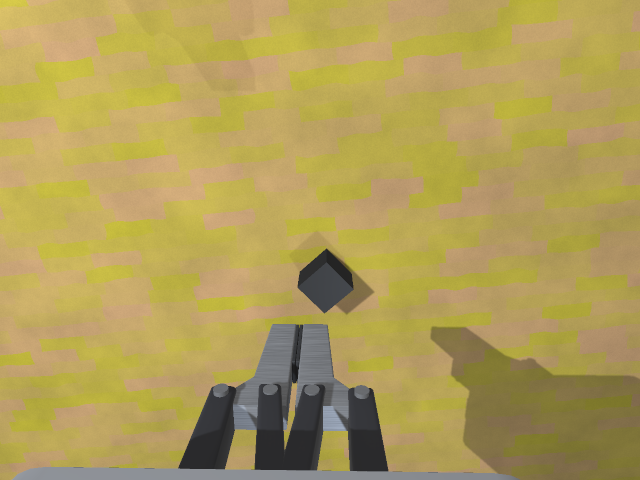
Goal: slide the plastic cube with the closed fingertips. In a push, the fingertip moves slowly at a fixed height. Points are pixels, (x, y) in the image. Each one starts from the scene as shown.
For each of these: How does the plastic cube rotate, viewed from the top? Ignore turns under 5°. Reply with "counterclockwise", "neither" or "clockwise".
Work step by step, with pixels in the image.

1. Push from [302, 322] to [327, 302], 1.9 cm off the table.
Center of mass: [325, 280]
Looking along the push, its line passes 1.2 cm right of the center of mass.
Pushing on the right turns it counterclockwise.
Answer: counterclockwise

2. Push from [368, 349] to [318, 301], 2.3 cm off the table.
Center of mass: [325, 280]
Looking along the push, its line passes 1.2 cm left of the center of mass.
Pushing on the left turns it clockwise.
Answer: clockwise

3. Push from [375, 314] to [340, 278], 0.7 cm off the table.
Center of mass: [325, 280]
Looking along the push, its line passes 0.7 cm right of the center of mass.
Pushing on the right turns it counterclockwise.
Answer: counterclockwise
